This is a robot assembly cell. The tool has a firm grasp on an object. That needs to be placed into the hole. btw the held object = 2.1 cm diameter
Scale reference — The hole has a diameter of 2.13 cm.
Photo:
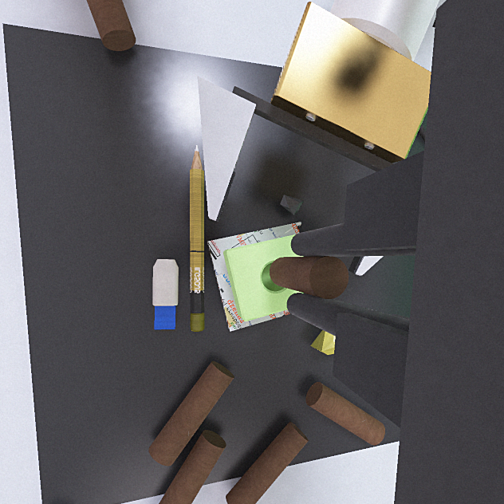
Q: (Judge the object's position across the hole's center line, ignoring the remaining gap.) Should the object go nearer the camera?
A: Yes

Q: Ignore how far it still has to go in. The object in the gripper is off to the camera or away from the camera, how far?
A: Away from the camera, 3 mm.

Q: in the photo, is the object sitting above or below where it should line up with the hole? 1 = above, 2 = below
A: 1

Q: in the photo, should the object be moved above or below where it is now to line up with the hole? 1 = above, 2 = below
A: 2
